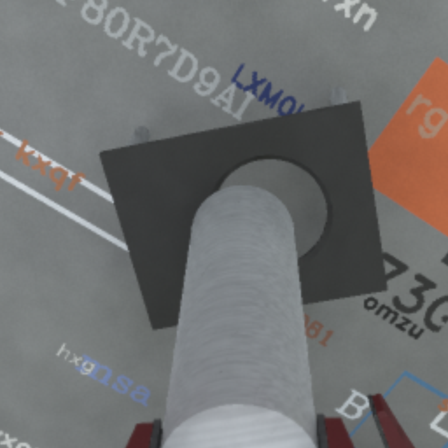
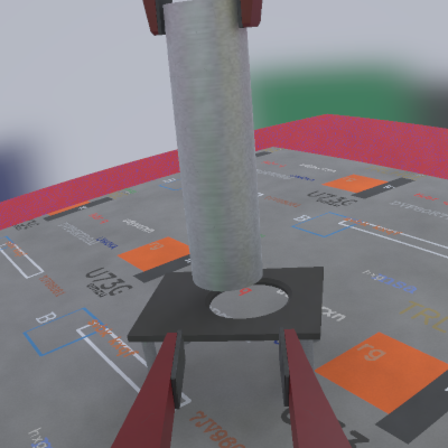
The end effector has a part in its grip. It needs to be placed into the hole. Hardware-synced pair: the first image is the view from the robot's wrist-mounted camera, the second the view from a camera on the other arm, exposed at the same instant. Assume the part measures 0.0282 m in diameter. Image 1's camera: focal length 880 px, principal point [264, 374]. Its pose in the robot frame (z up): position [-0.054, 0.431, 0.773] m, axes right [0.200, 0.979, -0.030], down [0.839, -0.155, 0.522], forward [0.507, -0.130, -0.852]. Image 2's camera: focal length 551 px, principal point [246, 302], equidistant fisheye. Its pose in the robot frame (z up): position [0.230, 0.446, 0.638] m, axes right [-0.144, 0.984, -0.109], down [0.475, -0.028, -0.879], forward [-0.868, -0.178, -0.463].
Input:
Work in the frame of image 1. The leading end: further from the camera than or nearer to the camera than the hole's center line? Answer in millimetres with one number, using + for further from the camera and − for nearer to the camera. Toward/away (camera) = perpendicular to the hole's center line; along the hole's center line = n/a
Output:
2.0
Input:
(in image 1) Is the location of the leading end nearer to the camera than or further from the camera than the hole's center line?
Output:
Further
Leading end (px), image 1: [242, 234]
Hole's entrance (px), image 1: [269, 216]
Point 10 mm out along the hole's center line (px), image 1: [269, 230]
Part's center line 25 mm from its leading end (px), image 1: [242, 273]
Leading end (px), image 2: [227, 274]
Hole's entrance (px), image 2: [248, 296]
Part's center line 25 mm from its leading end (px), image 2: [222, 216]
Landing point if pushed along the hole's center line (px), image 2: [230, 296]
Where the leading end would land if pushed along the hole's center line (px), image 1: [244, 220]
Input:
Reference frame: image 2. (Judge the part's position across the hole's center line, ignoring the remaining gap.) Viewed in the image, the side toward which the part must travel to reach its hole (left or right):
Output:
Right
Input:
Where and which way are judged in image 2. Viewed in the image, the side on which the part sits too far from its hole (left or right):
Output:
Left
